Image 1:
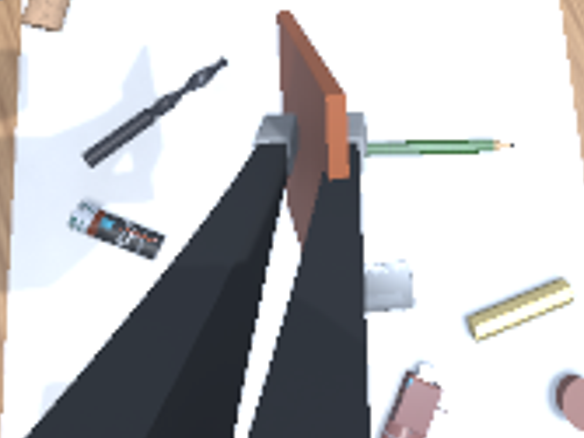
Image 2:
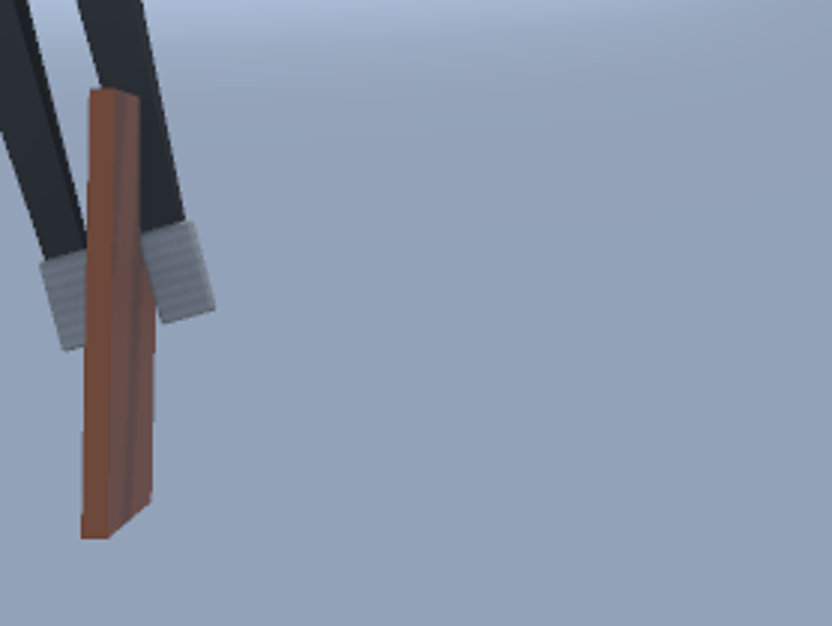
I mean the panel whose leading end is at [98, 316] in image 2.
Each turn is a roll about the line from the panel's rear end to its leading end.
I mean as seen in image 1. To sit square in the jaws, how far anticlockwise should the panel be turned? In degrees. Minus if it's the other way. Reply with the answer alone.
-16.4
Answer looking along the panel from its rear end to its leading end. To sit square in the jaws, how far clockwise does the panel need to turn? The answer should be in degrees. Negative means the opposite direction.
16.4
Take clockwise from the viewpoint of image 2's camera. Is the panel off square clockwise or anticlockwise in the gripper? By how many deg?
Clockwise, 16.4 deg
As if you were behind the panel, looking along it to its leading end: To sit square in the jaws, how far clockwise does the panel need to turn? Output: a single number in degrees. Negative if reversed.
16.4
